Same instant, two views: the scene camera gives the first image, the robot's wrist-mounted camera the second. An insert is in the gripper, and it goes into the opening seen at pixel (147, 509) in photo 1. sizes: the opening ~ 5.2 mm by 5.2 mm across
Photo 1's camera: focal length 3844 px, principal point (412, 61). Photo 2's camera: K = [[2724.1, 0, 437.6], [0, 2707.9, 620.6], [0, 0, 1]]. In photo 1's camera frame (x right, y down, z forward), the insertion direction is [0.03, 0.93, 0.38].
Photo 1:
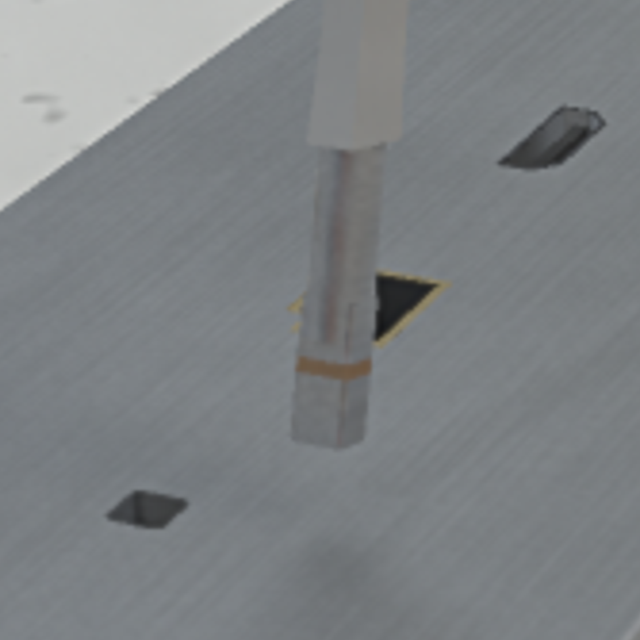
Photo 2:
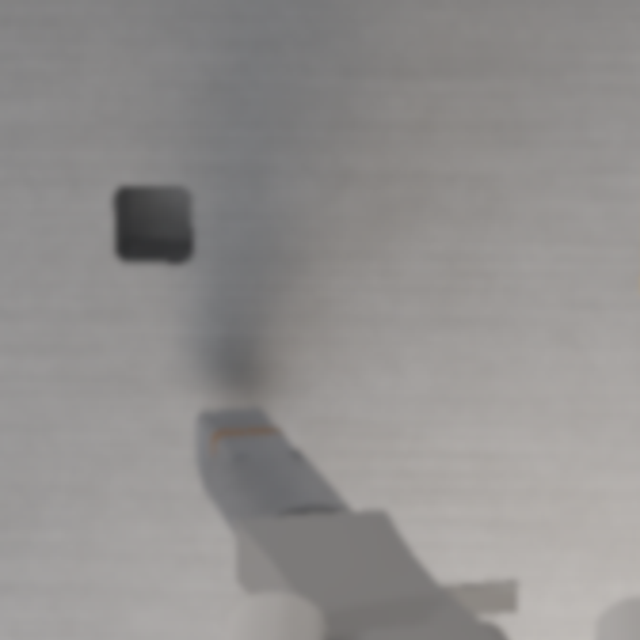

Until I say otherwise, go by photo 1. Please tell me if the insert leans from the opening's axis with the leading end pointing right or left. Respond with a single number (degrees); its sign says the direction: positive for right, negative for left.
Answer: -8
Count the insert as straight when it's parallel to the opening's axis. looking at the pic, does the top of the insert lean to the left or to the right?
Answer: right
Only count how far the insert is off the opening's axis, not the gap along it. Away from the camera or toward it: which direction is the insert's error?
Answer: Toward the camera.
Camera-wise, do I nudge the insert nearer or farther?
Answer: farther
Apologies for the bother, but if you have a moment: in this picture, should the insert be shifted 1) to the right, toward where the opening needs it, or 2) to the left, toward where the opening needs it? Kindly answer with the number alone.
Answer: 2
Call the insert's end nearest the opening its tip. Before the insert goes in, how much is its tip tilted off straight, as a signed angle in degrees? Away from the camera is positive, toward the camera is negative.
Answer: -14°
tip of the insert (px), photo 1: (327, 440)
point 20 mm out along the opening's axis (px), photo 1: (133, 275)
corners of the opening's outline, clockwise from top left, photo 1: (101, 518), (134, 488), (193, 501), (160, 531)
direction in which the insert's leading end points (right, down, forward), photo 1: [-0.09, 0.99, 0.13]
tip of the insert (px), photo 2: (230, 442)
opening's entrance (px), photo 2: (153, 224)
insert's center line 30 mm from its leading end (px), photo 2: (338, 580)
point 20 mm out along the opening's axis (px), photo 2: (116, 289)
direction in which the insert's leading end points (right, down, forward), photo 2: [-0.27, -0.32, 0.91]
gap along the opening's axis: 6.1 mm
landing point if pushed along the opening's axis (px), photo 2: (238, 418)
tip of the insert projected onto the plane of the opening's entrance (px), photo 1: (330, 511)
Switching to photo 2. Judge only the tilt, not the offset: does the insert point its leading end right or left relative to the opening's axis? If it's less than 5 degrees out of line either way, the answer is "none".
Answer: left
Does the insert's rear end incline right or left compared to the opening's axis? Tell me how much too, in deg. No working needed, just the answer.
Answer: right, 16 degrees
